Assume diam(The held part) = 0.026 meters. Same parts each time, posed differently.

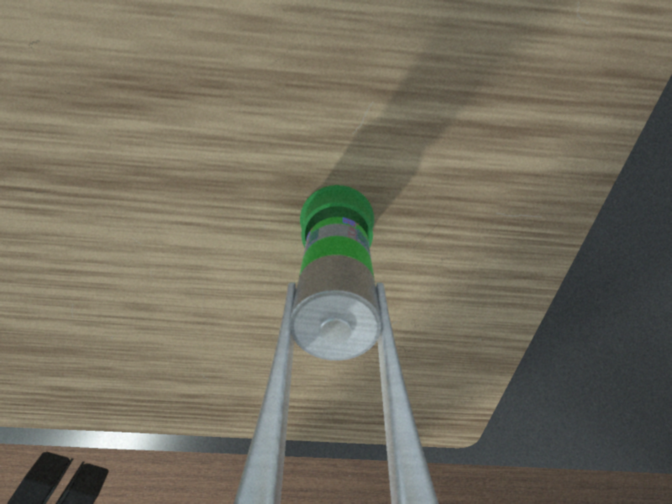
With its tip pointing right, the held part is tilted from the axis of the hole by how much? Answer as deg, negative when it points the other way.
1

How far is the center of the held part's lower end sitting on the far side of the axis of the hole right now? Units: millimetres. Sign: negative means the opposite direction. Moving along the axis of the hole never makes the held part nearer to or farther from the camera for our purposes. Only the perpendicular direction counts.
0

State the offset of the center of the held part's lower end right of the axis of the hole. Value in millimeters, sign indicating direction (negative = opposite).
0

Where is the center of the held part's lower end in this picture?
[337, 245]

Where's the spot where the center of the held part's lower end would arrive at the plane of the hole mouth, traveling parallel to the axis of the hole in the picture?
[337, 237]

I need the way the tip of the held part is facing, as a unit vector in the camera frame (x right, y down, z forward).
[0.01, -0.49, 0.87]

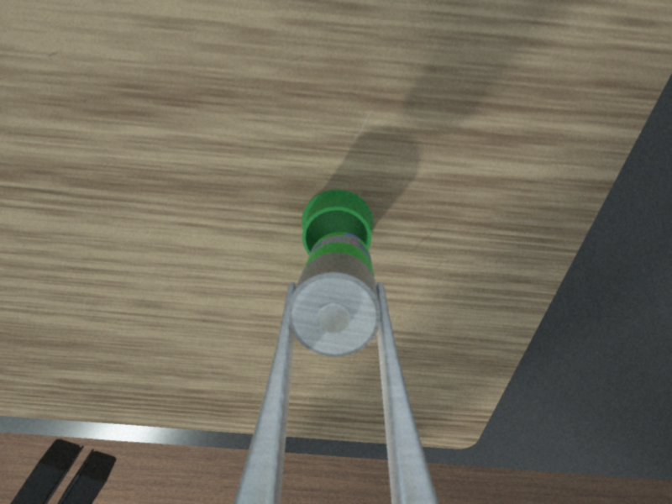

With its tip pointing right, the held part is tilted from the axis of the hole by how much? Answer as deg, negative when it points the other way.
2

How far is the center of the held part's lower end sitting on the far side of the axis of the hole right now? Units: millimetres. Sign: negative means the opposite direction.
4

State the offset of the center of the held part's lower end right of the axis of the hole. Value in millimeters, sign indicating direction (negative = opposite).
2

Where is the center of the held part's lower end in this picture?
[340, 261]

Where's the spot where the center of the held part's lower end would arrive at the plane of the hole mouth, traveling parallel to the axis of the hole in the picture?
[340, 247]

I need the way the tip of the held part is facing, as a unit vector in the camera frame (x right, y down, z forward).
[0.05, -0.28, 0.96]

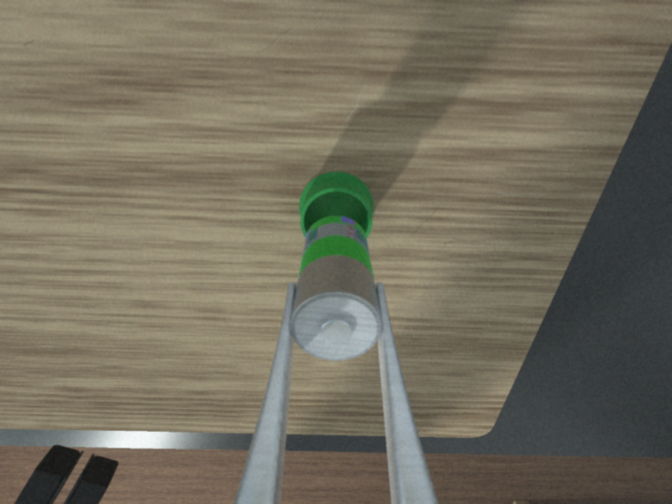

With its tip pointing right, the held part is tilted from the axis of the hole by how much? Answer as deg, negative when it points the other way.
0

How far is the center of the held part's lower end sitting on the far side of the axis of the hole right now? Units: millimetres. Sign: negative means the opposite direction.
5

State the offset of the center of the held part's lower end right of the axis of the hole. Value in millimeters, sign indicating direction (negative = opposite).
0

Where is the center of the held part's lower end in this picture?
[336, 244]

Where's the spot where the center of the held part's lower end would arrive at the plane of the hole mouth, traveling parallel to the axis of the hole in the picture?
[336, 233]

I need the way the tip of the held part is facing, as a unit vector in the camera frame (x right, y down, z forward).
[0.00, -0.51, 0.86]

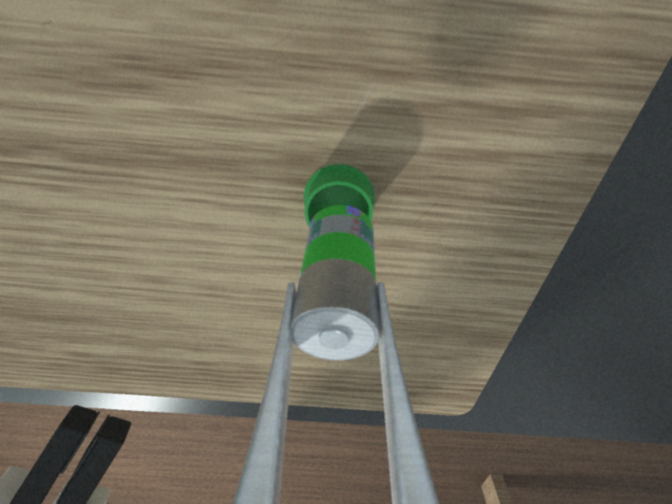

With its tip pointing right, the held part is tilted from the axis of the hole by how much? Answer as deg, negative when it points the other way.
2

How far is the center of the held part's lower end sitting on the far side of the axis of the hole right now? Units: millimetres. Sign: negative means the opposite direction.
-2

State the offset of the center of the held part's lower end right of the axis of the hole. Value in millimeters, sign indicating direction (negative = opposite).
1

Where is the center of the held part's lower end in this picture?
[341, 231]

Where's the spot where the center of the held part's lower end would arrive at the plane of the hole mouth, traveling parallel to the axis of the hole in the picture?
[341, 210]

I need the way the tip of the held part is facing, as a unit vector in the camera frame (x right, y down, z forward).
[0.05, -0.66, 0.75]

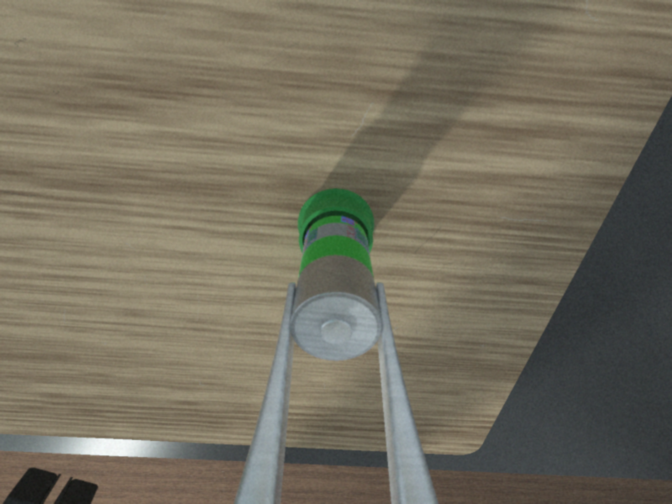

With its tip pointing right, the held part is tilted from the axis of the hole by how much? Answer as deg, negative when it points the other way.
0

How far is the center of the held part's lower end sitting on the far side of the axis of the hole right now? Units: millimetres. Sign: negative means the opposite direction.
0

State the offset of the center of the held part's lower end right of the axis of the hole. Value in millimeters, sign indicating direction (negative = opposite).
0

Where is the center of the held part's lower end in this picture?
[336, 244]

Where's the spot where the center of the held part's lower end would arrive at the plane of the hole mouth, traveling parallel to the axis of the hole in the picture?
[336, 241]

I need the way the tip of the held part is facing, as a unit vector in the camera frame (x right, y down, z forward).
[0.00, -0.51, 0.86]

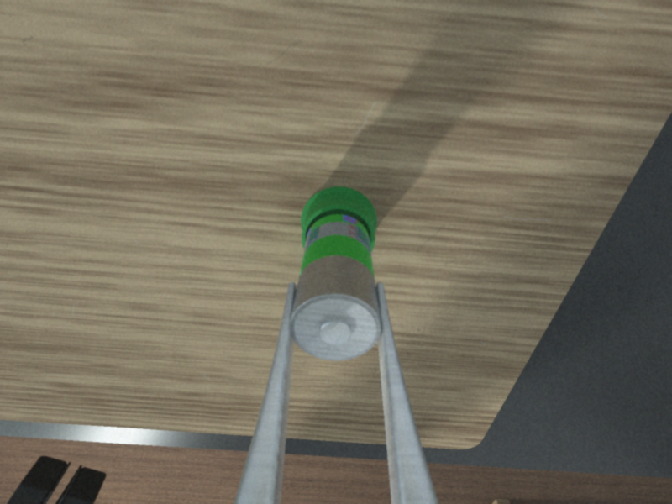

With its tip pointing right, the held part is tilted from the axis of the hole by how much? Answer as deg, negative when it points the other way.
0

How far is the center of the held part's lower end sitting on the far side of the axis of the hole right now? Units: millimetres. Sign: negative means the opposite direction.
-1

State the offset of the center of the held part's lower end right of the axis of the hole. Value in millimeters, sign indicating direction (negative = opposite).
0

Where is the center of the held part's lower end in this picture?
[337, 242]

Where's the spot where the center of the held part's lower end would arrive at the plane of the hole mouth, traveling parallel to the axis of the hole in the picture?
[337, 238]

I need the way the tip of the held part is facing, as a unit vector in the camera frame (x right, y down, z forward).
[0.02, -0.52, 0.85]

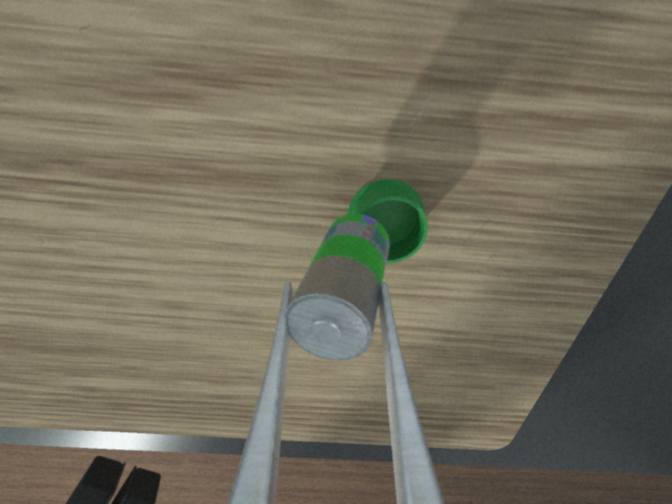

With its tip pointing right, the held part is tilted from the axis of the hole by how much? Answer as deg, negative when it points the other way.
14

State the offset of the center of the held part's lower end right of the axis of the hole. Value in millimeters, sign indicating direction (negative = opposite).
-14

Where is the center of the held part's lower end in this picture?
[357, 241]

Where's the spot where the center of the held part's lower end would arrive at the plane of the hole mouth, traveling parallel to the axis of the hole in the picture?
[357, 236]

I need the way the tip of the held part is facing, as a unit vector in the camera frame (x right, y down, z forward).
[0.23, -0.53, 0.82]

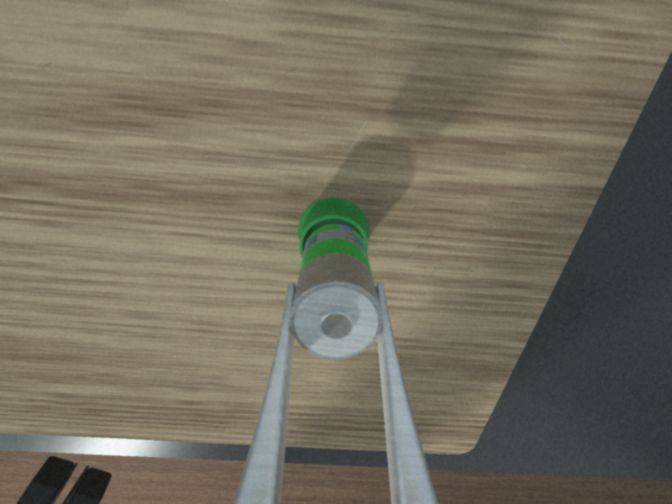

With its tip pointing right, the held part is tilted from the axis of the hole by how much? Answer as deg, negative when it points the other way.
0

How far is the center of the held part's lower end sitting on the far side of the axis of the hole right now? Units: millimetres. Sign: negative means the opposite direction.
-3

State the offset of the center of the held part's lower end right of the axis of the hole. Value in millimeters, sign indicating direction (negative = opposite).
1

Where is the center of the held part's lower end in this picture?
[335, 253]

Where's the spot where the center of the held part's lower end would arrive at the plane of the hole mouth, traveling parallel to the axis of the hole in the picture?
[335, 241]

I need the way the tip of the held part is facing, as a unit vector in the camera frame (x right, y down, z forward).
[-0.01, -0.39, 0.92]
